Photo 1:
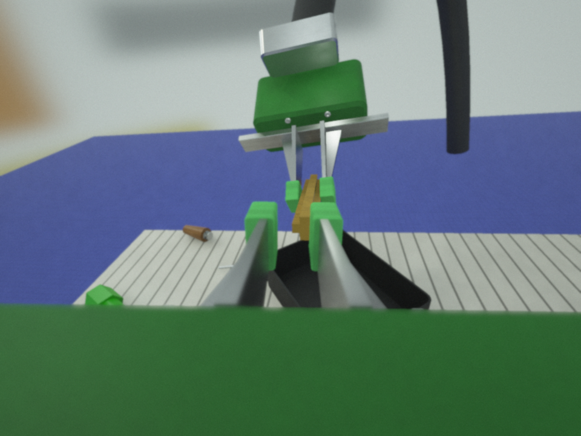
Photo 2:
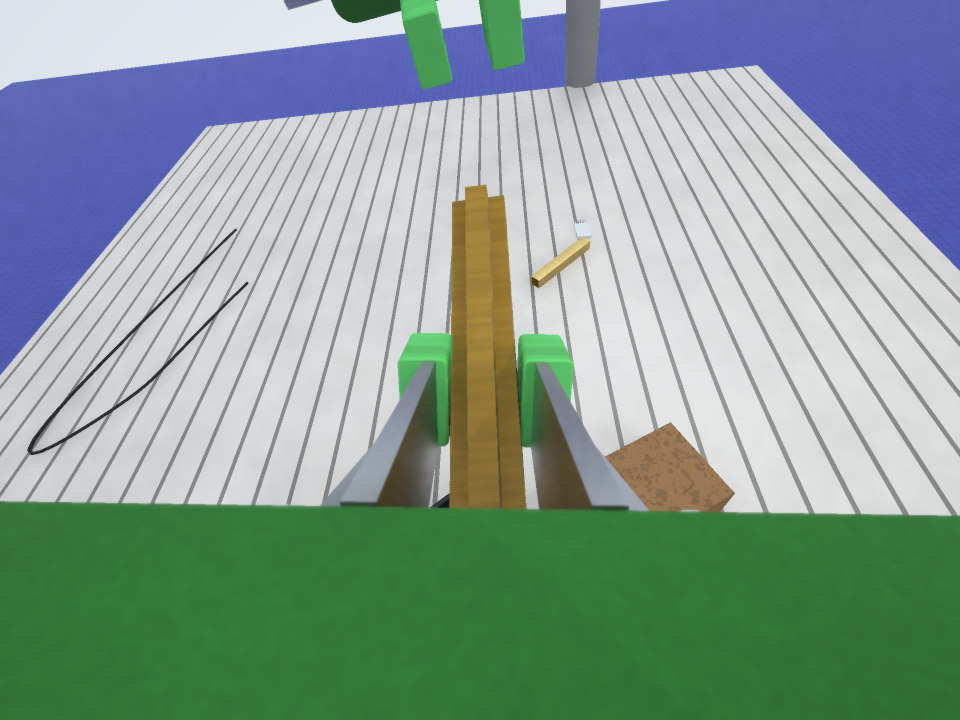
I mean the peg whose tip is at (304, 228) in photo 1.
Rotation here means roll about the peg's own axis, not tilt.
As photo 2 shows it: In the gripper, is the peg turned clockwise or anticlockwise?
Anticlockwise
